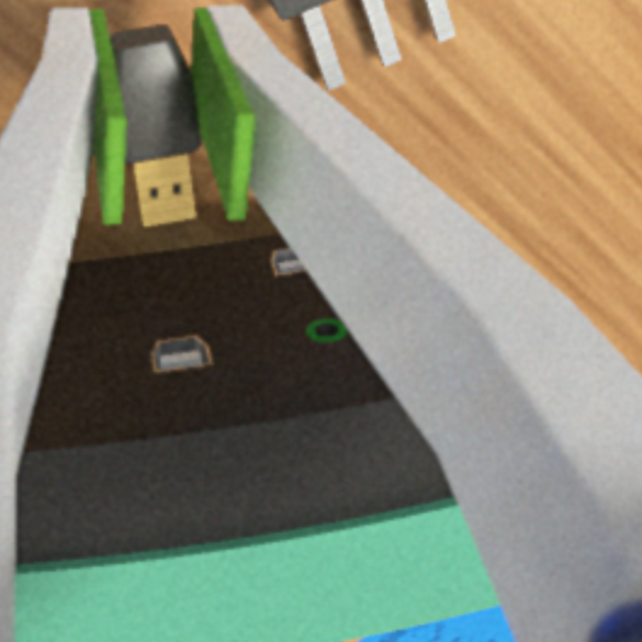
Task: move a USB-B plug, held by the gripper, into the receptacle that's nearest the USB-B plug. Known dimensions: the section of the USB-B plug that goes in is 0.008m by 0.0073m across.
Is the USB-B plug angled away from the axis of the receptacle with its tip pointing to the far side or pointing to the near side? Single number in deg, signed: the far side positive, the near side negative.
-1
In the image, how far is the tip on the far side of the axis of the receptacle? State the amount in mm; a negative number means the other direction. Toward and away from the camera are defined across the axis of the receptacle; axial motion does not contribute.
3
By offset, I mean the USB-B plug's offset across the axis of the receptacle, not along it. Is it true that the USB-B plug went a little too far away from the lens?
Yes
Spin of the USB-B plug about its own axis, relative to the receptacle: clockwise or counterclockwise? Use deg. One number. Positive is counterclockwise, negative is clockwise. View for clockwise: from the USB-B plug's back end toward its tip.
0
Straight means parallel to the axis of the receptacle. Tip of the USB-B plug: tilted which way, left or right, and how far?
3° to the right
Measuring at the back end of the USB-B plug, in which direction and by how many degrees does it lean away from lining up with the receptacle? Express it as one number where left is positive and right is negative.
+3°
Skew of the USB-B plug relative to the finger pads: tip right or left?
right
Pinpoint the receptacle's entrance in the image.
(180, 353)
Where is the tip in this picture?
(167, 212)
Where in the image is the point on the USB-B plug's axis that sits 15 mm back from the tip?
(154, 125)
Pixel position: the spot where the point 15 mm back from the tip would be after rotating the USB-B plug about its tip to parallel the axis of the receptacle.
(159, 126)
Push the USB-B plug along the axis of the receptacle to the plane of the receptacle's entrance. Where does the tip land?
(177, 342)
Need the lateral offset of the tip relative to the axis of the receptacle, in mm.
3 mm
